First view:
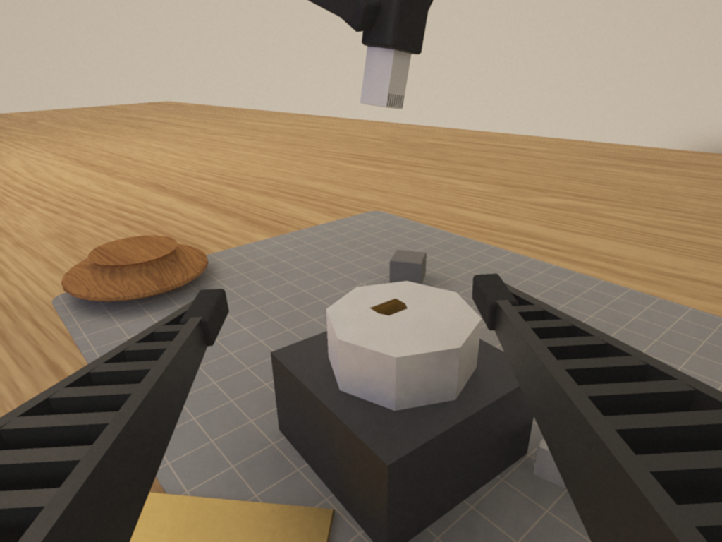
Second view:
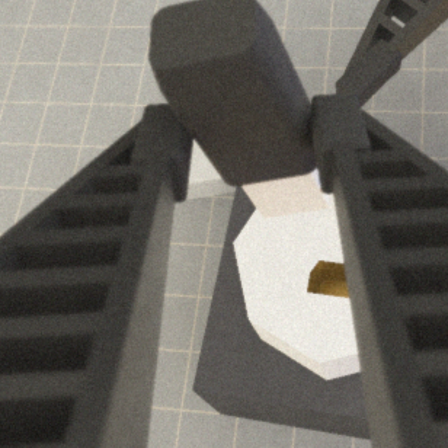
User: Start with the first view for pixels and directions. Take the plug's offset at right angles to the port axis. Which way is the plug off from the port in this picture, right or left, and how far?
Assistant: Left, 3 mm
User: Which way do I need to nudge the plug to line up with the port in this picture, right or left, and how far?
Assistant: Right, 3 mm
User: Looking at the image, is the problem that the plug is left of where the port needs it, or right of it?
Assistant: It's left of it.
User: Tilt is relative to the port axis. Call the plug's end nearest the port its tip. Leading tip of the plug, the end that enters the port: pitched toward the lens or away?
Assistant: Toward the lens
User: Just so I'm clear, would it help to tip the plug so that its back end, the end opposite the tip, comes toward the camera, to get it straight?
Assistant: Yes
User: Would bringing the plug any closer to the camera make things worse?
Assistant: No
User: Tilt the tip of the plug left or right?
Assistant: Right
